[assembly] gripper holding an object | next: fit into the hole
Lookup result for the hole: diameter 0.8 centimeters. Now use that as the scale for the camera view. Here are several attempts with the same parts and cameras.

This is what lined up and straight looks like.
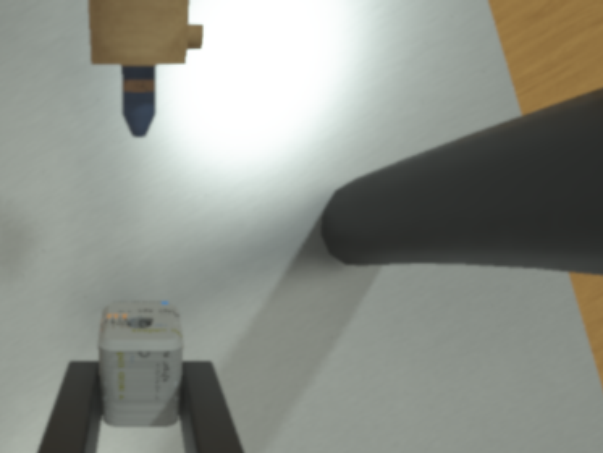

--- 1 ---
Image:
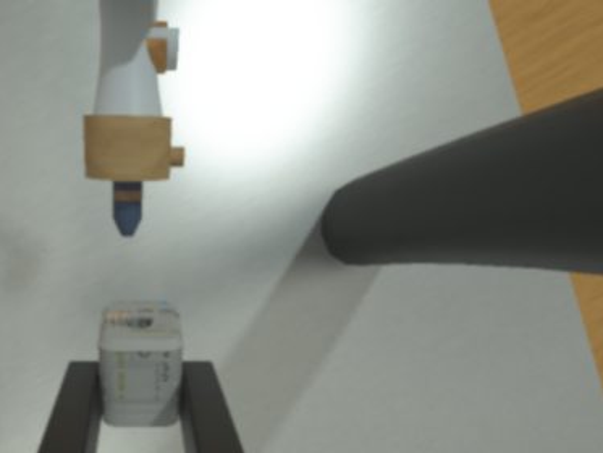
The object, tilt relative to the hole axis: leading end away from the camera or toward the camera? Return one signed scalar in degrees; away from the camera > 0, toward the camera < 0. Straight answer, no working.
-7
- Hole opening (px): (139, 322)

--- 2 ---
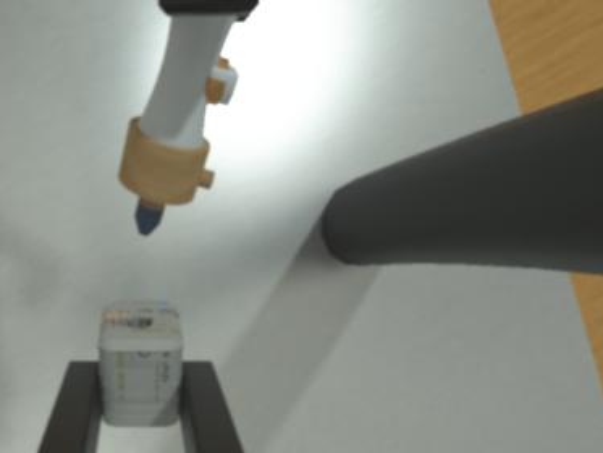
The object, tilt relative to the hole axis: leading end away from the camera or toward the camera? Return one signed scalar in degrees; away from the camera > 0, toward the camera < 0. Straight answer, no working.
11
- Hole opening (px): (139, 322)

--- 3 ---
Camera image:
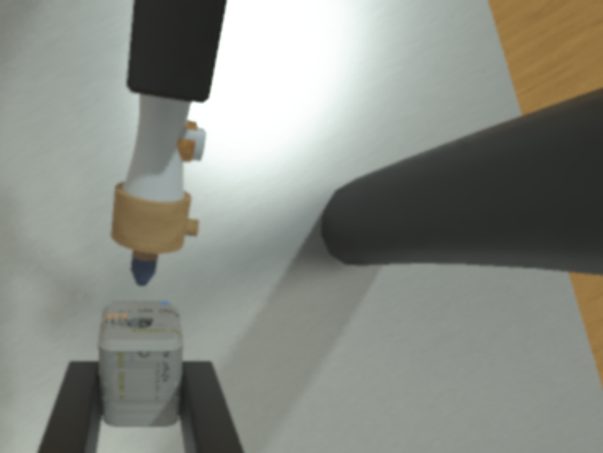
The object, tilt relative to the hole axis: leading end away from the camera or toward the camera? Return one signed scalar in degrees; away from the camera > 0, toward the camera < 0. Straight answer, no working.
2
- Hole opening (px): (139, 322)

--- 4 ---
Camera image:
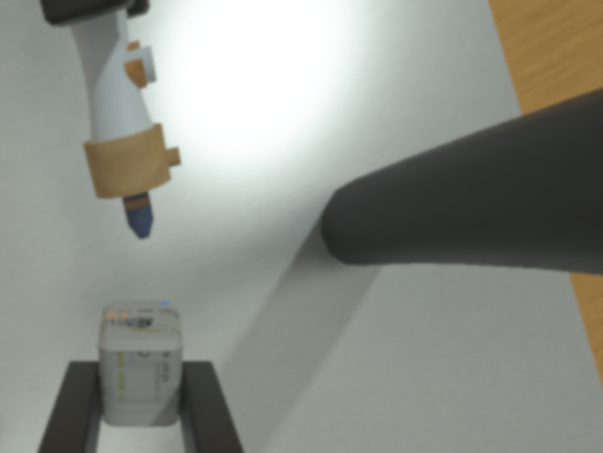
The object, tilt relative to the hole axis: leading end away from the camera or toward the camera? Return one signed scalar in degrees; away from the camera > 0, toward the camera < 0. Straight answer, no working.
-1
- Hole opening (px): (139, 322)

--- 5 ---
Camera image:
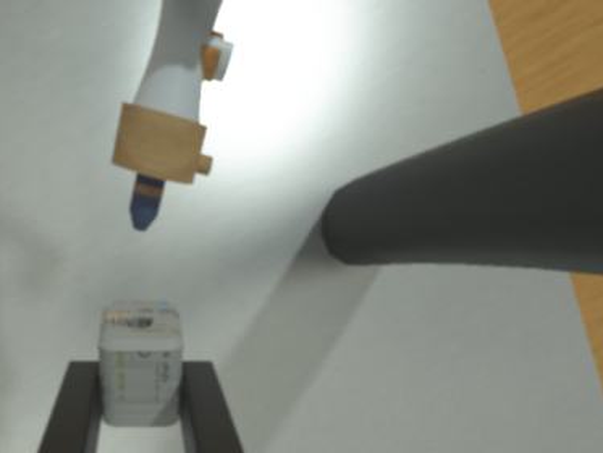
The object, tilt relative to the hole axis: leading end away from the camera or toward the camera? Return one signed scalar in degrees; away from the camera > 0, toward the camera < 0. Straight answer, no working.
-6
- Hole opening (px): (139, 322)

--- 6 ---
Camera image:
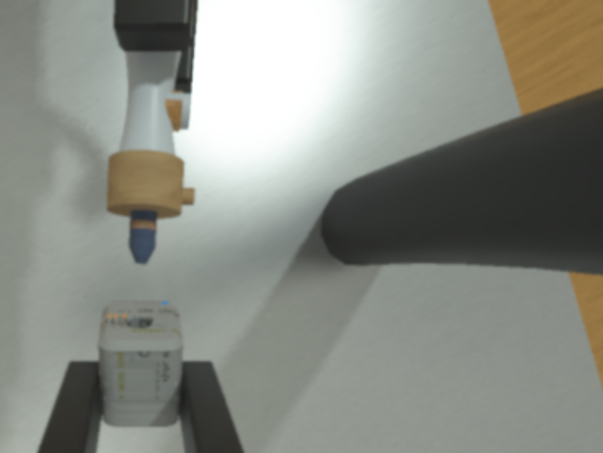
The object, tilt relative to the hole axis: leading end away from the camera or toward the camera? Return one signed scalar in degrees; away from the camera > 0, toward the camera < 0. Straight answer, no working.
-25
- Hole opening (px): (139, 322)

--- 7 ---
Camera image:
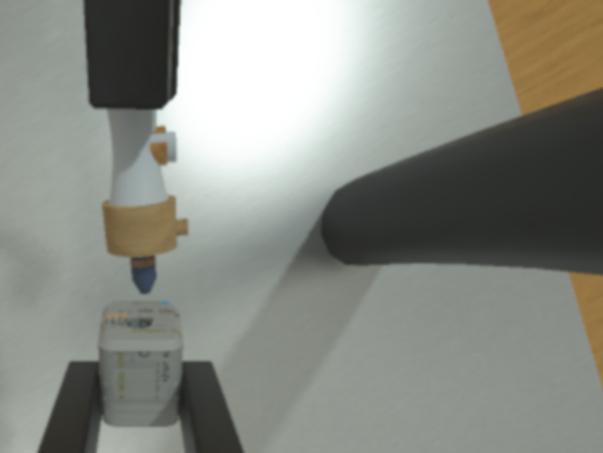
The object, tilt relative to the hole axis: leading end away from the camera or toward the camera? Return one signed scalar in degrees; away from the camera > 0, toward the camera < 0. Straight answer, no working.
-4
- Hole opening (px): (139, 322)
